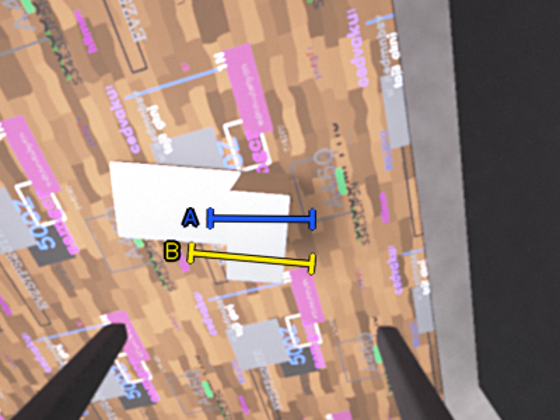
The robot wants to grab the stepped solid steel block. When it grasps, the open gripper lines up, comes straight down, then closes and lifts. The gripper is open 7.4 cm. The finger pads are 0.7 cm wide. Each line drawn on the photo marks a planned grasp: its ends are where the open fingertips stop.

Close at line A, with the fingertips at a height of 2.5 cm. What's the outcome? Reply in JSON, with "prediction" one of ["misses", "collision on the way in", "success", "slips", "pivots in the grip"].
{"prediction": "success"}
